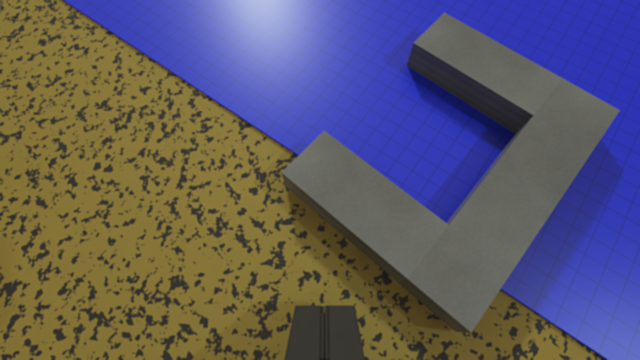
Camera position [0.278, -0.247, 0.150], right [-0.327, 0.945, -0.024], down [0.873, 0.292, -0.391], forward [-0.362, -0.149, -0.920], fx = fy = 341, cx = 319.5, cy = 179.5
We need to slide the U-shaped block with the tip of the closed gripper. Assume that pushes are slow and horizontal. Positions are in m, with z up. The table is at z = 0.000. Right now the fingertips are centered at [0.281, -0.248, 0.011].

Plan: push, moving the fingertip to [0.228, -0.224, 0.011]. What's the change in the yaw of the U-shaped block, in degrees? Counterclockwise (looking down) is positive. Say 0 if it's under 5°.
0

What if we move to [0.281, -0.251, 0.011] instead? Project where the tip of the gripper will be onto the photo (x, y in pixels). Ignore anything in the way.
[317, 327]
